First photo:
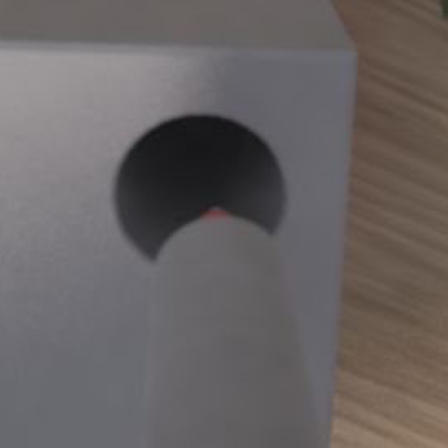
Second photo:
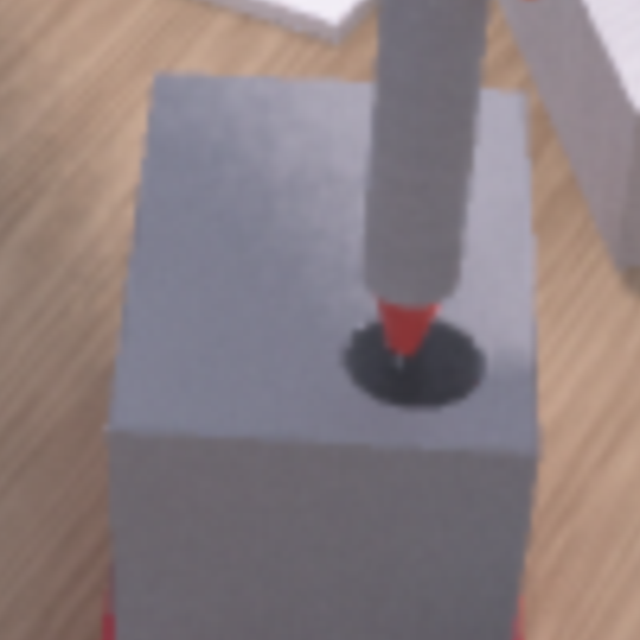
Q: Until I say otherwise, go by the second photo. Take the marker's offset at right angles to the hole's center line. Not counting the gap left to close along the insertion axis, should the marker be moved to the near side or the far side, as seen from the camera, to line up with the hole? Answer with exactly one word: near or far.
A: far
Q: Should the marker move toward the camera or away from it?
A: away
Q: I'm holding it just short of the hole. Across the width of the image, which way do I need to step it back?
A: To the right.
